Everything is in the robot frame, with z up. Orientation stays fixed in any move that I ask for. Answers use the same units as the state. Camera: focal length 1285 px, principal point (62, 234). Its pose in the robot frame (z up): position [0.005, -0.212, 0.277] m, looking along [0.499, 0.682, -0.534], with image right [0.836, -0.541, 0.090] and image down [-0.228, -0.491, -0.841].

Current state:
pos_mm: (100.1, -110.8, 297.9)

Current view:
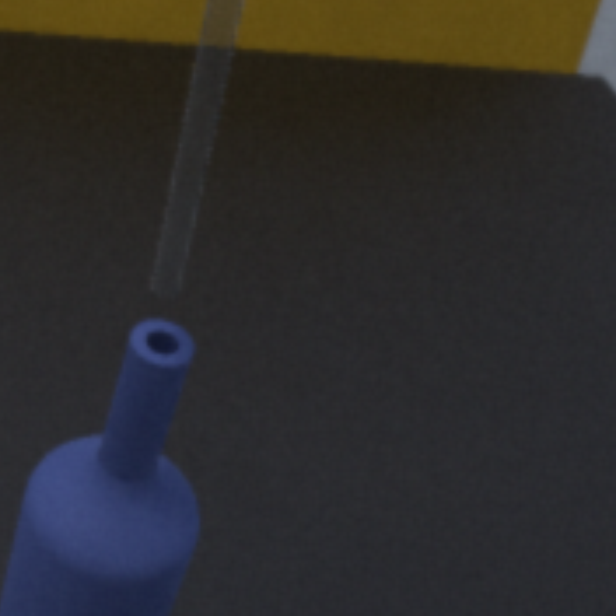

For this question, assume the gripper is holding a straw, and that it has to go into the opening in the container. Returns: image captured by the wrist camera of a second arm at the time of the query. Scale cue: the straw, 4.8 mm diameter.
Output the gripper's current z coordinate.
297.9
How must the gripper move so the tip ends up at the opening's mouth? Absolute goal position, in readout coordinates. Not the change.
(101.2, -111.1, 286.1)
